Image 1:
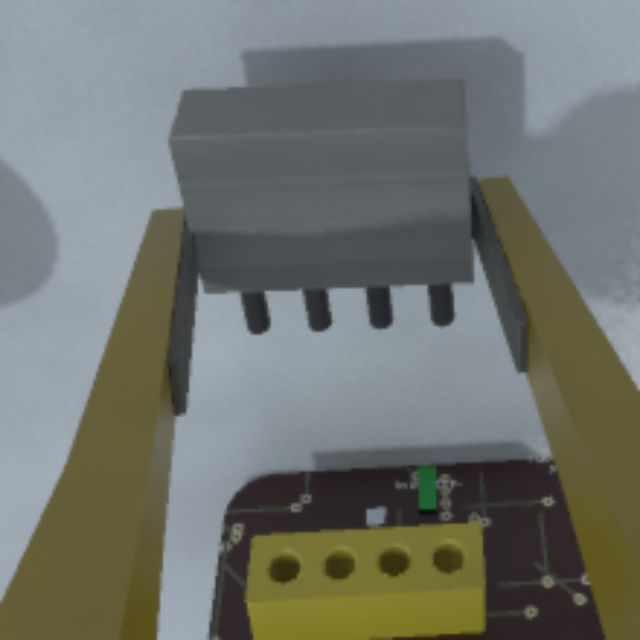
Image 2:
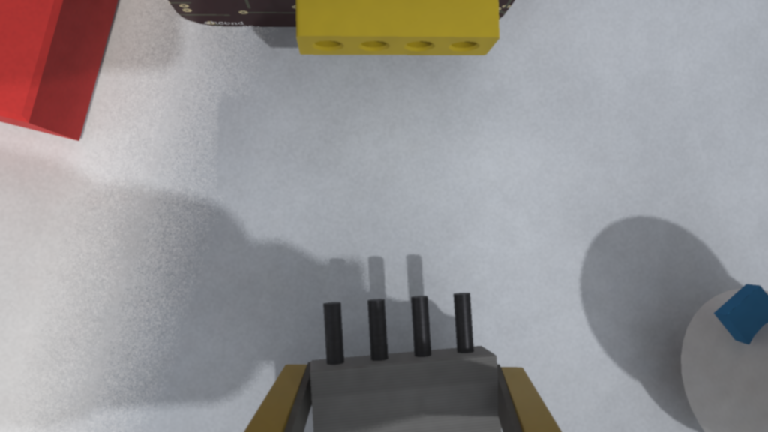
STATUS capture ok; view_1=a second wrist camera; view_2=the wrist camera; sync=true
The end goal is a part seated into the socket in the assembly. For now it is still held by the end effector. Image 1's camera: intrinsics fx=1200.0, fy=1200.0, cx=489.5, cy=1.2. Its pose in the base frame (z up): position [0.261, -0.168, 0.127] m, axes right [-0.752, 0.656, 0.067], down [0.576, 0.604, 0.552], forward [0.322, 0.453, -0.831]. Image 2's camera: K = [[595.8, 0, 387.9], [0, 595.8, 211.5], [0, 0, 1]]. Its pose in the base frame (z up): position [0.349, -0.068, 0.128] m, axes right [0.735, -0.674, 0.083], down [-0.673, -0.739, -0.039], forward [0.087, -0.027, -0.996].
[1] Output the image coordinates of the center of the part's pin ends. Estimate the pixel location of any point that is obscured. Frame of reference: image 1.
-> (350, 321)

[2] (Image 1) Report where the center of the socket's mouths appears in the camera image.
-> (366, 561)

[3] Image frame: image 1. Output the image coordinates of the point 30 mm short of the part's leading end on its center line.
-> (325, 146)

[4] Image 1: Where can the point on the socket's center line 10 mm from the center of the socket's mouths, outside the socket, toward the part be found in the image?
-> (363, 520)

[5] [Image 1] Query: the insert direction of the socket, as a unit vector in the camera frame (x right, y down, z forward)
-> [0.00, 0.83, 0.55]

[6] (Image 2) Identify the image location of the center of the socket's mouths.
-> (396, 46)

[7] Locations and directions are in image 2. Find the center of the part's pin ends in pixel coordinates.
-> (397, 298)

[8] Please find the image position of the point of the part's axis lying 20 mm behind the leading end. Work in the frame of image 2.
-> (404, 408)

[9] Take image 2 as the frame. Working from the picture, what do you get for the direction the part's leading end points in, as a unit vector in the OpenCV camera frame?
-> [-0.06, -1.00, 0.04]

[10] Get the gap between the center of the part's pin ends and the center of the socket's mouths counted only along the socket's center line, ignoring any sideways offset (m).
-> 0.0447 m

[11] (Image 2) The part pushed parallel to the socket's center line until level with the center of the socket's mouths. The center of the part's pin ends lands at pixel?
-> (392, 56)

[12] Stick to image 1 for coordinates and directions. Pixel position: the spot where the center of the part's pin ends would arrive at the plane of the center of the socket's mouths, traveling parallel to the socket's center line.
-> (368, 523)

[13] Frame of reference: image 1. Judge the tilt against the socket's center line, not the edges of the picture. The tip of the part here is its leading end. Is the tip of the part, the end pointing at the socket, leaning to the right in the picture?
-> Yes

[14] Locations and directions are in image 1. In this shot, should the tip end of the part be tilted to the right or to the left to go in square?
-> It should be tilted to the left.

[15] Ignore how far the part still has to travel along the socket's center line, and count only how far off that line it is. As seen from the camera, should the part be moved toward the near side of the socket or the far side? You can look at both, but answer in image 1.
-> near

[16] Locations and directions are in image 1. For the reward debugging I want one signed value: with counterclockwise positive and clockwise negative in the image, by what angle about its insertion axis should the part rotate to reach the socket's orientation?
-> 3°

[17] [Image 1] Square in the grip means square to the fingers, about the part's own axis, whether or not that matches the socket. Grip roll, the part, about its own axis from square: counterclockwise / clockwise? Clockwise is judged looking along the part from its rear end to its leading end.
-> clockwise

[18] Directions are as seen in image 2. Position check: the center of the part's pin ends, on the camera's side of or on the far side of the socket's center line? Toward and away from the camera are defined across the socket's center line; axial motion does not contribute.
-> far side

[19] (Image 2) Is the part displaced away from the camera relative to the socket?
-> Yes
